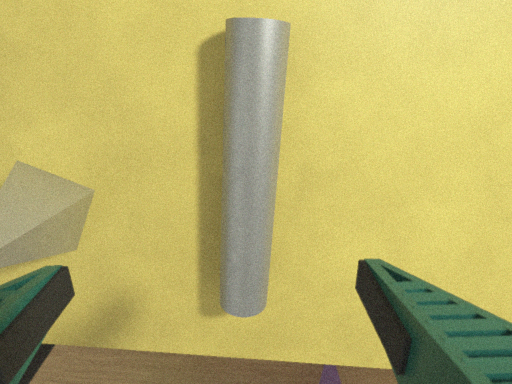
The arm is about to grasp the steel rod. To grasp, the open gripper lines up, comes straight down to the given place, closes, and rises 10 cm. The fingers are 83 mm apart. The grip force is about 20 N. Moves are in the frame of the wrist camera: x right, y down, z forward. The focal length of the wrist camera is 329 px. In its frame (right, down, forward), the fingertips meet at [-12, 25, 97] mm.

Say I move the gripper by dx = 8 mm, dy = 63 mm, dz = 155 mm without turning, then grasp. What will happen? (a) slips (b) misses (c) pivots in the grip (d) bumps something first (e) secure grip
a

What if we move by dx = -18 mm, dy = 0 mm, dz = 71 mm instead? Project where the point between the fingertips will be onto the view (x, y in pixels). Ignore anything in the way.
[196, 240]

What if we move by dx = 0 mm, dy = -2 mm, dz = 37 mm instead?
[226, 249]
